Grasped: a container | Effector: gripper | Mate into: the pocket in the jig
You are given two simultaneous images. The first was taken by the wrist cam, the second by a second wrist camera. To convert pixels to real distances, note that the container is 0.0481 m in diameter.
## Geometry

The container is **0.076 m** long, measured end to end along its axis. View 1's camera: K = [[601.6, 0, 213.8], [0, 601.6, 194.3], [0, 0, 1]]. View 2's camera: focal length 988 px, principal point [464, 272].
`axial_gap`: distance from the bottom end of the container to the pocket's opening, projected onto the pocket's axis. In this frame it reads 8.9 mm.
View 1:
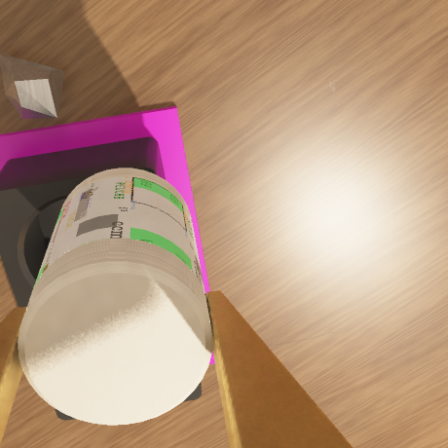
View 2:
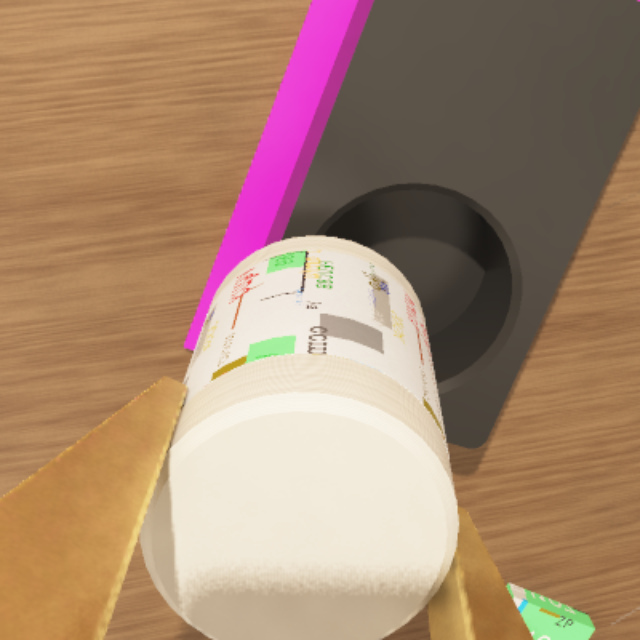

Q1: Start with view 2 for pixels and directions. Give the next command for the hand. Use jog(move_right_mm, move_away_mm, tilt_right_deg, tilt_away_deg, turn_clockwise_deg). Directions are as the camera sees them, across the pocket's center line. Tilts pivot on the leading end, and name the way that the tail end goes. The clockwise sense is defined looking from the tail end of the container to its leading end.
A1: jog(22.8, -0.2, 5, -2, 0)
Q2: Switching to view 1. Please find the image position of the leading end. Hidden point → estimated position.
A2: [126, 229]
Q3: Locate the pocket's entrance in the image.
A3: [87, 255]
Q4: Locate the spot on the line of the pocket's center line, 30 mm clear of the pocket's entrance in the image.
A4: [76, 300]
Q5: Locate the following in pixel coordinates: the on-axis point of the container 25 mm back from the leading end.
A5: [123, 259]
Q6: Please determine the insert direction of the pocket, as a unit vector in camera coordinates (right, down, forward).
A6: [-0.06, -0.42, 0.90]
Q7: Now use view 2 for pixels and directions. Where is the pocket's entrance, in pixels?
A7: [411, 295]
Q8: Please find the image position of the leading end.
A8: [317, 335]
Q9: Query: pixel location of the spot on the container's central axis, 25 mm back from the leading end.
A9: [313, 387]
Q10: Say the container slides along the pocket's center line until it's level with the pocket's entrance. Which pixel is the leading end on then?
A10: [315, 321]
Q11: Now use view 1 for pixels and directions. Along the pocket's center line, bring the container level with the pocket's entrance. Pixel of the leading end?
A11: [127, 217]
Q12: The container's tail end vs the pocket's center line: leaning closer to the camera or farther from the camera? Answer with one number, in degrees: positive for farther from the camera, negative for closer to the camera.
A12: -5
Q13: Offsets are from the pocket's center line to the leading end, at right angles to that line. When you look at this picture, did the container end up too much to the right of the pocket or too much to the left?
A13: right
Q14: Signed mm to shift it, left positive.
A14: 12 mm
